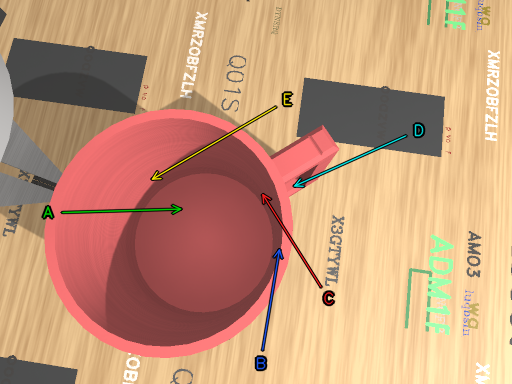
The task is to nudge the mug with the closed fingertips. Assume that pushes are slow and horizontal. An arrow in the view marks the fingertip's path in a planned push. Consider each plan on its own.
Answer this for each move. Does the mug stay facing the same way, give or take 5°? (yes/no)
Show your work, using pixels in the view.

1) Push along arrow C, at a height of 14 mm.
Center of mass: (204, 229)
Path: (320, 287) to (262, 194)
Looking along the push, its line passes 36 mm right of the center of mass.
Pushing on the right turns it counterclockwise.
Answer: no

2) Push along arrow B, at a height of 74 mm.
Center of mass: (204, 229)
Path: (262, 350) to (279, 249)
Looking along the push, its line passes 35 mm right of the center of mass.
Pushing on the right turns it counterclockwise.
Answer: no
